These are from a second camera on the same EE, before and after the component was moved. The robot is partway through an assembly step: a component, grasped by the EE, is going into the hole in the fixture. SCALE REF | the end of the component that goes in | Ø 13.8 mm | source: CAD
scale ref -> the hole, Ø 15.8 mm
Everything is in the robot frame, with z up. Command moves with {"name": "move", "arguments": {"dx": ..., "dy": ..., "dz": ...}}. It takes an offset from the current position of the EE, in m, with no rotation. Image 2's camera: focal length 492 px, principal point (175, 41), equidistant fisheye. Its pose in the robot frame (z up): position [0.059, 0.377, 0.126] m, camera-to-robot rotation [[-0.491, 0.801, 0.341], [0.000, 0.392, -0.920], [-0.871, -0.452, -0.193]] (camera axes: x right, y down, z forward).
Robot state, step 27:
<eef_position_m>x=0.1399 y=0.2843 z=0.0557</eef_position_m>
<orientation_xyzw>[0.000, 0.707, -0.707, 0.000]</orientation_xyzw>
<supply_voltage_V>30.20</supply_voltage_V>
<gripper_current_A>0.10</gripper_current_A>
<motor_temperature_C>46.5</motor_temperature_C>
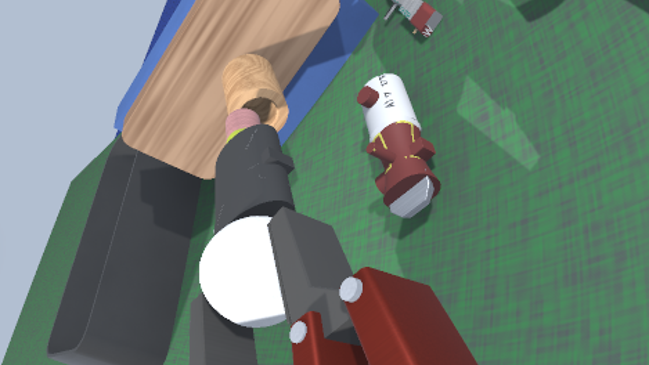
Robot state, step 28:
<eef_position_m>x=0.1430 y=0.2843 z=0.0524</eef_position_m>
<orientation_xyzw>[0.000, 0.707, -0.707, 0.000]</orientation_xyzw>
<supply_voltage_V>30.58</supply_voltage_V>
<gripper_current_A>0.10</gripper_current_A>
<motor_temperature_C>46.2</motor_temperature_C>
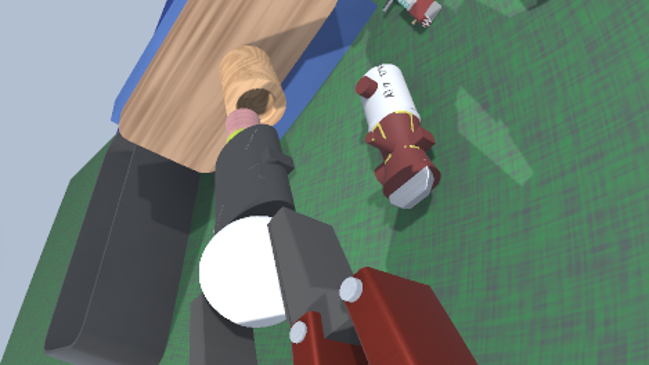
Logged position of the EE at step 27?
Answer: x=0.1399 y=0.2843 z=0.0557
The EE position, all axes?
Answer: x=0.1430 y=0.2843 z=0.0524
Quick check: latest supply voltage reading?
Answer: 30.58 V
